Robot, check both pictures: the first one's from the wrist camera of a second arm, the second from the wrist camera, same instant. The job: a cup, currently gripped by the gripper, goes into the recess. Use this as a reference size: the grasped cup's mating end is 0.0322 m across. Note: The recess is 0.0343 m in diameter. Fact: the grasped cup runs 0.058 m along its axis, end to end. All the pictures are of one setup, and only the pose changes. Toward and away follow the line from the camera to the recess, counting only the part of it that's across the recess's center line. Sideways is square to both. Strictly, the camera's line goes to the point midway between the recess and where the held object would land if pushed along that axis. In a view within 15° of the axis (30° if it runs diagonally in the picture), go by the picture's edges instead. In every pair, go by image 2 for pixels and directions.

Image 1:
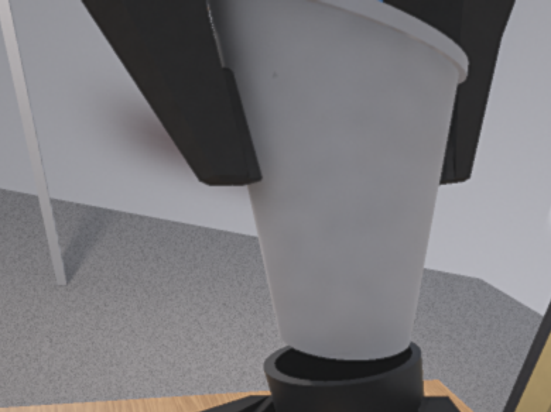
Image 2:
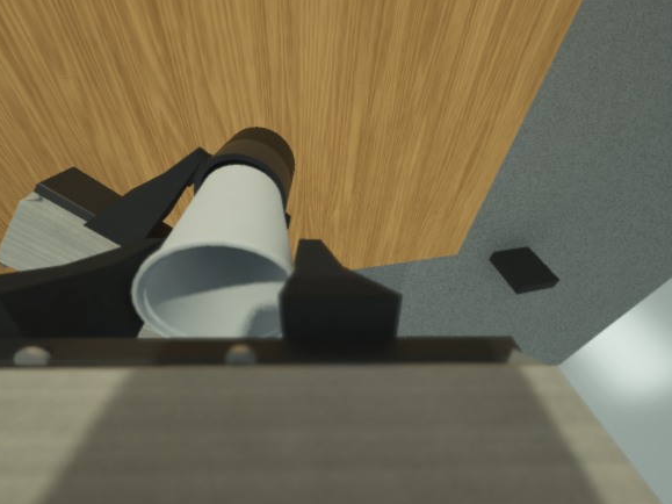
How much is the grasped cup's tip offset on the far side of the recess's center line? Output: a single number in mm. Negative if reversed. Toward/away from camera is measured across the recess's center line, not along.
-1.9

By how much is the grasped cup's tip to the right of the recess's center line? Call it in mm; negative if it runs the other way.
+0.9

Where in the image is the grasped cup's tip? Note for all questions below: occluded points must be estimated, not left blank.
(242, 201)

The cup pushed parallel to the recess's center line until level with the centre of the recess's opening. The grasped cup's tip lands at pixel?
(245, 196)

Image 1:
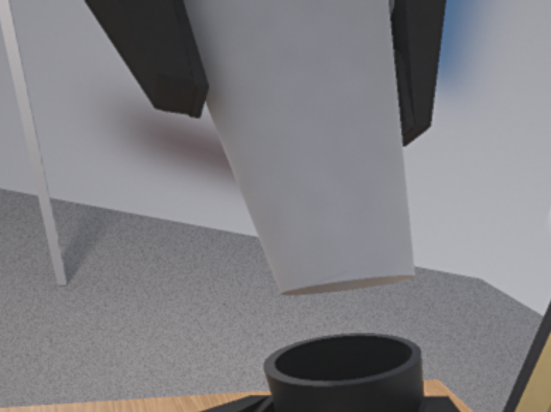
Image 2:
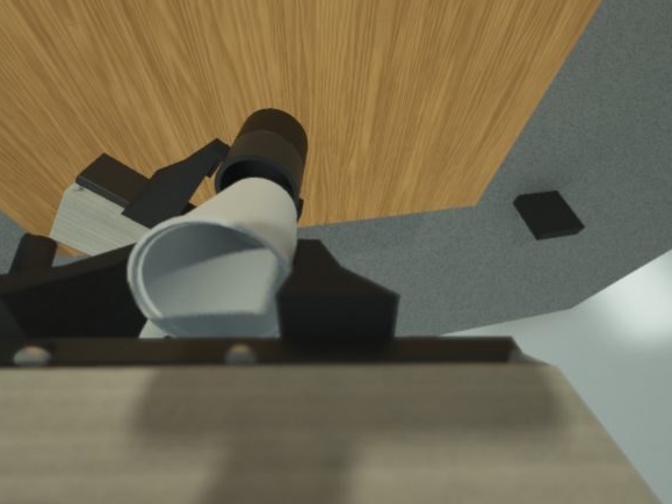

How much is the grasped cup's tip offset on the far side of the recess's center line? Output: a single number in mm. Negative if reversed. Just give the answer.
-2.2

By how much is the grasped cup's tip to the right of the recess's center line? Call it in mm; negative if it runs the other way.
+3.7

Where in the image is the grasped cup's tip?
(259, 214)

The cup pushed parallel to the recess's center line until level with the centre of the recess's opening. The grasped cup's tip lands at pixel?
(266, 192)

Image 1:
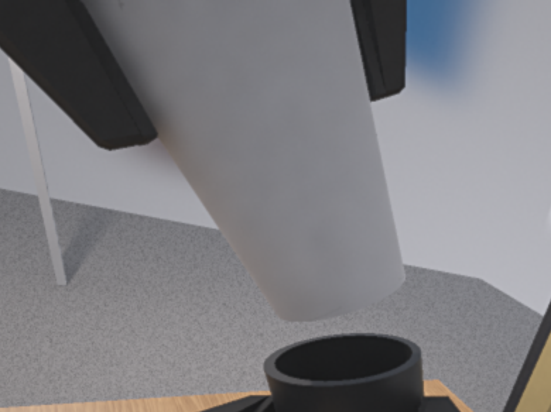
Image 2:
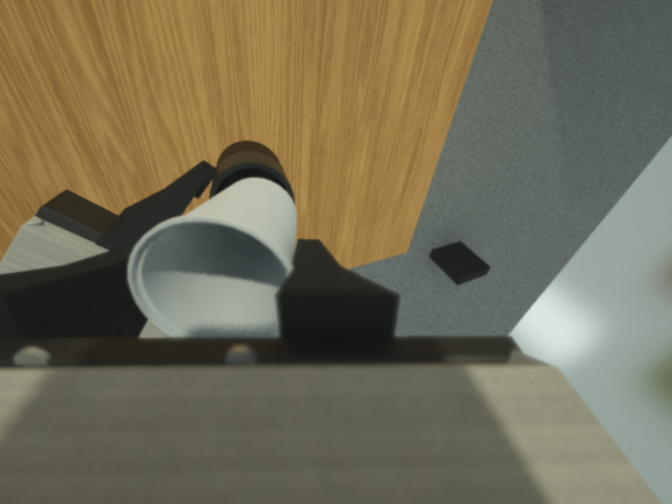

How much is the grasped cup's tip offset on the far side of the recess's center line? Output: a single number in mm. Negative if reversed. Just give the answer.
-1.0

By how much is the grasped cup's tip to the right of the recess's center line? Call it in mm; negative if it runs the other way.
+2.0

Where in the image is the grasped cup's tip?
(259, 214)

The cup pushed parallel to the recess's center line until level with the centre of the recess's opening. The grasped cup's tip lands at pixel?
(257, 202)

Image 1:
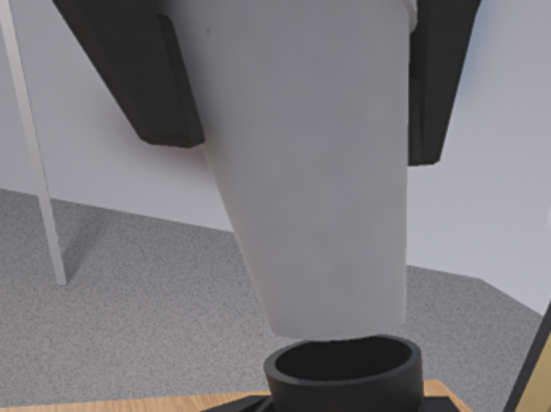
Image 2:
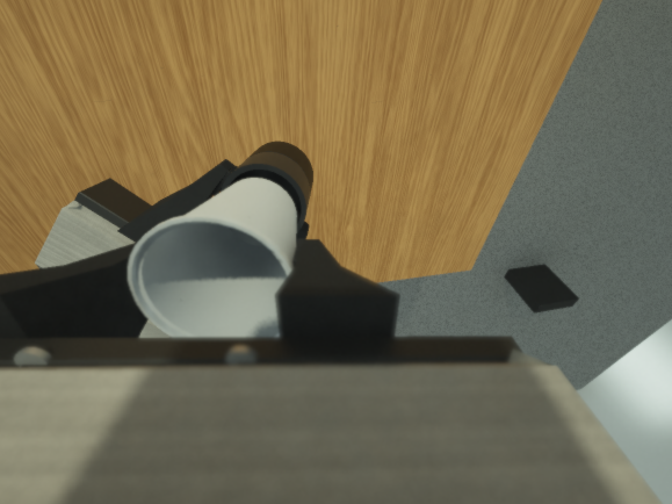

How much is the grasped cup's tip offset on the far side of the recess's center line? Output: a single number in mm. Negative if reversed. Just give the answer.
0.0

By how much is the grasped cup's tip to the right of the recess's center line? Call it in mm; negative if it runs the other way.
0.0

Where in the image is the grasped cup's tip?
(259, 214)

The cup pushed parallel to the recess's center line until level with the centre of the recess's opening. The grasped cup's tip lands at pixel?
(263, 207)
